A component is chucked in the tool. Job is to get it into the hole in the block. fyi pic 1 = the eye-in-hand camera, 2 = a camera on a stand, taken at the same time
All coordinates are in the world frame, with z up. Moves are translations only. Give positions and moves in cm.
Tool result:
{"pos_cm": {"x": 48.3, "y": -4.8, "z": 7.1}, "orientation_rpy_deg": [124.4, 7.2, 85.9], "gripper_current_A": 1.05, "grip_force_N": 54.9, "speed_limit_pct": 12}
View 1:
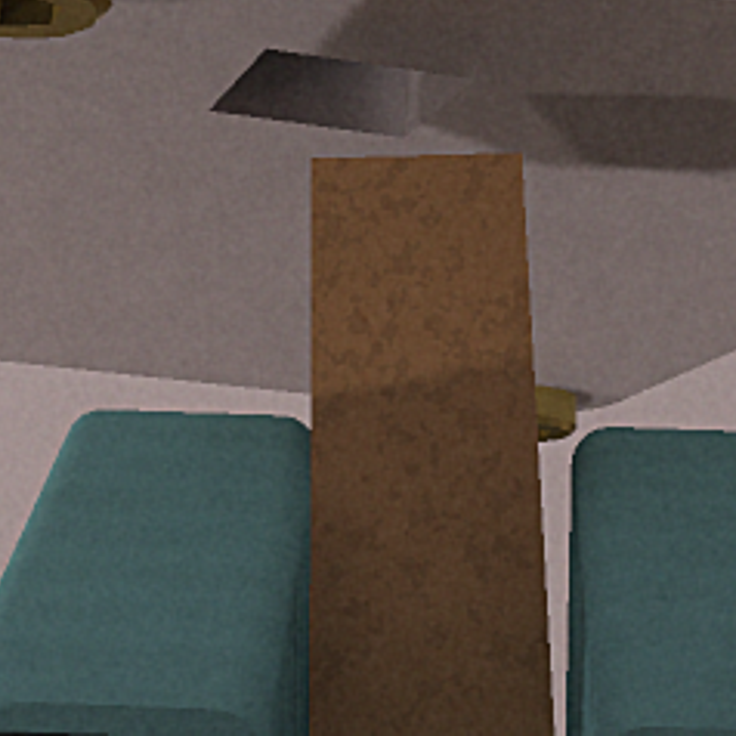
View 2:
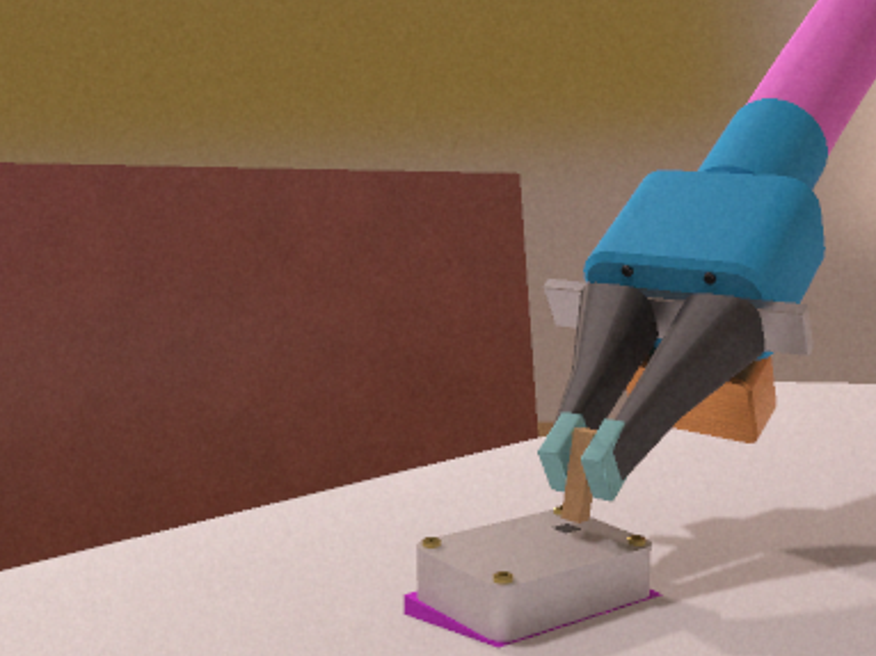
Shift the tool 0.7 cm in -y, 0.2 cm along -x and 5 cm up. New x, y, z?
{"x": 48.1, "y": -5.5, "z": 12.1}
